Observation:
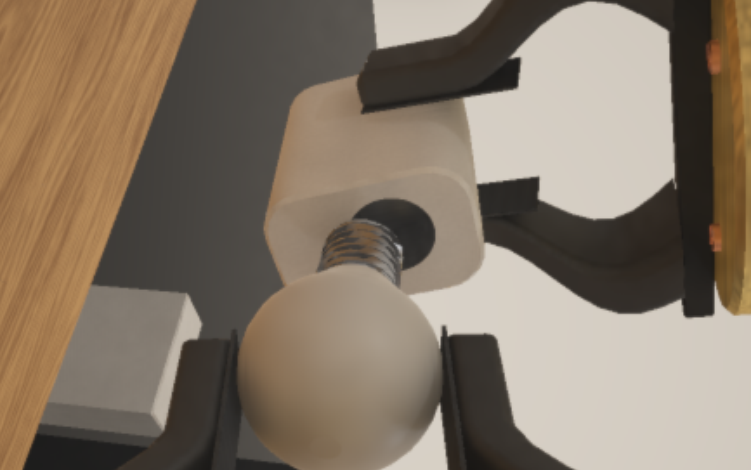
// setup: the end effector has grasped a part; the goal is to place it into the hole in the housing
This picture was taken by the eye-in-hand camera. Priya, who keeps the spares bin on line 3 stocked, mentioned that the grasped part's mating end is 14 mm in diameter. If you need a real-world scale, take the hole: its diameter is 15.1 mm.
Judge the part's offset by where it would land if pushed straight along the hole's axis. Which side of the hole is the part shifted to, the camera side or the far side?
The far side, 1.4 mm.
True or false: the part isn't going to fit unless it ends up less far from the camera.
True
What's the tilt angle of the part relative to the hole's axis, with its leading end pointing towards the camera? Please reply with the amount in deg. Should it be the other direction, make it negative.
-1
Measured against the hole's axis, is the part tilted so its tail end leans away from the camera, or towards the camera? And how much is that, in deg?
Towards, 1 degree
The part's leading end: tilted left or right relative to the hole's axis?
Right
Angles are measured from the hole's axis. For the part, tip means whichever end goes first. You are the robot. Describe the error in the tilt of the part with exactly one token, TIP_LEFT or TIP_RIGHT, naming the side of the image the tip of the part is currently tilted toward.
TIP_RIGHT
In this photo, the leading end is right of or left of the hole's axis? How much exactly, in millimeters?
Left, 4.7 mm
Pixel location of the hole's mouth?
(391, 236)
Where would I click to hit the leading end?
(363, 252)
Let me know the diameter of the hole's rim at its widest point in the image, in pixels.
88 px
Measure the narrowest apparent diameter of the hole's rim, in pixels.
73 px
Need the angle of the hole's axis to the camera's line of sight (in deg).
34 degrees
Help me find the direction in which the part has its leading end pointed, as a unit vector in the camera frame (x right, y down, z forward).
[0.13, -0.61, 0.78]
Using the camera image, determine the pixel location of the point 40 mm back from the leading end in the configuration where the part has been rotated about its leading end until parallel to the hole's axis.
(352, 423)
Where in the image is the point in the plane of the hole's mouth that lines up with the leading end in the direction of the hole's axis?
(363, 241)
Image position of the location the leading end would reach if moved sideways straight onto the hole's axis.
(391, 246)
